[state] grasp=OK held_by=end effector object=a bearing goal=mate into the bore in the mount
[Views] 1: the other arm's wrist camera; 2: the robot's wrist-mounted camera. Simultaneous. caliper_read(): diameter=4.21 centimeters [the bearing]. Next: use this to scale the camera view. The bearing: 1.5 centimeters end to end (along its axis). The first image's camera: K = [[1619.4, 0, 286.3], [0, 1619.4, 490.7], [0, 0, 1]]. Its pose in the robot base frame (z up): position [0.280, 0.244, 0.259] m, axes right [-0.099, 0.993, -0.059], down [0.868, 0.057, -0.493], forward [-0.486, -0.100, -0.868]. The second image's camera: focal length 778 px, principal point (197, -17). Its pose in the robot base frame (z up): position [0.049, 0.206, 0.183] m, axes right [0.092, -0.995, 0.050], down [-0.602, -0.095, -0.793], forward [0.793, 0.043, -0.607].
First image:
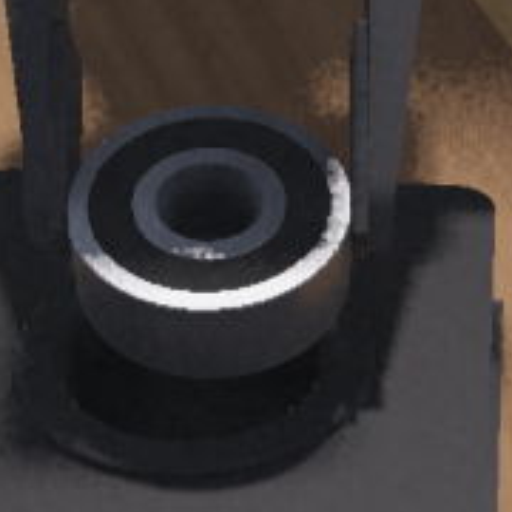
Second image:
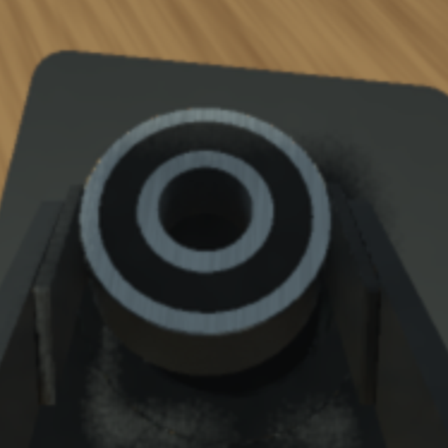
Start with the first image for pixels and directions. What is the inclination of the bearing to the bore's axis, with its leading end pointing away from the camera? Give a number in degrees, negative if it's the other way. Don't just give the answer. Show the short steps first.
If it were straight, the bearing would be seen about 55° from end-on
It's seen about 43° from end-on
Its rear end leans 55 - 43 = 12° towards the camera, so its leading end points away from the camera
Answer: +12
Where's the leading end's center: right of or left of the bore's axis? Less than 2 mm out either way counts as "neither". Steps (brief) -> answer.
Leading end at (213, 272), bore at (192, 350)
Gap along the axis ≈ 14.8 mm
Pushed straight in, it lands at (218, 348)
Its miss has a component of 26.7 px right
Scale that way ≈ 6.25 px/mm
Offset = 26.7 / 6.25 = 4.3 mm
Answer: Right
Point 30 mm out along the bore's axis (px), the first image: (178, 189)
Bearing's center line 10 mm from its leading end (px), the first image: (210, 226)
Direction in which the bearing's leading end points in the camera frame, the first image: [0.00, 0.57, 0.82]
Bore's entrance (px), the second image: (224, 272)
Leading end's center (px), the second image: (205, 253)
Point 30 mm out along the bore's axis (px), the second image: (233, 224)
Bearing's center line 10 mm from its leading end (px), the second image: (205, 223)
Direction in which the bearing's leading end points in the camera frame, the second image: [0.00, 0.74, 0.68]
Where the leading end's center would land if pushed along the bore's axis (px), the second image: (203, 274)
